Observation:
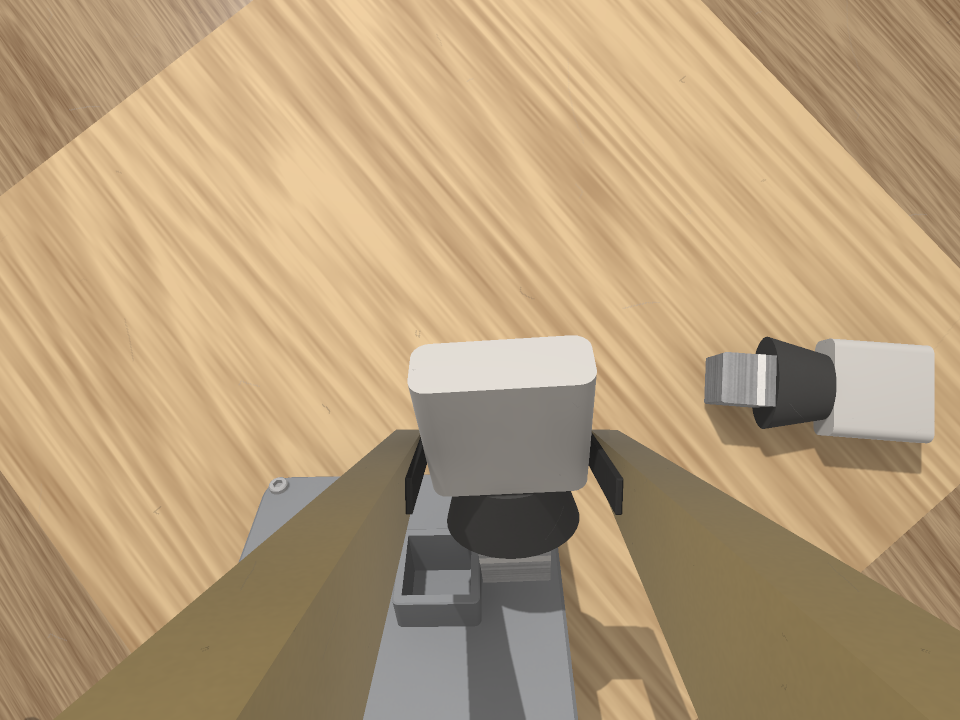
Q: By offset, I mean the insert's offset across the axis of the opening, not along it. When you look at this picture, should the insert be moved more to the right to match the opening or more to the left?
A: left
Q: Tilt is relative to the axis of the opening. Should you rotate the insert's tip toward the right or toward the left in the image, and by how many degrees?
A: Toward the left, 3°
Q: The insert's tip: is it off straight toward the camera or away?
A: Away, by 6°.
